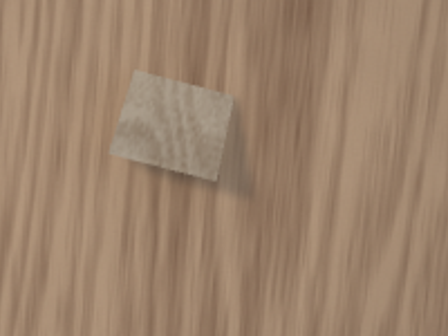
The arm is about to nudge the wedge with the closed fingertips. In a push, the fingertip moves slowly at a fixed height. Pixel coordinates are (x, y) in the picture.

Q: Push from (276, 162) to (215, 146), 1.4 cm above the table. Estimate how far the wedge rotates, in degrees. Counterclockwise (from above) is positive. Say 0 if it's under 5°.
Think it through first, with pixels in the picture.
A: In the picture, it goes mostly left.
The center of mass is at (171, 135).
The push's line passes through the center of mass.
Pushing left, through the center of mass, slides it with almost no turn.
Answer: 0
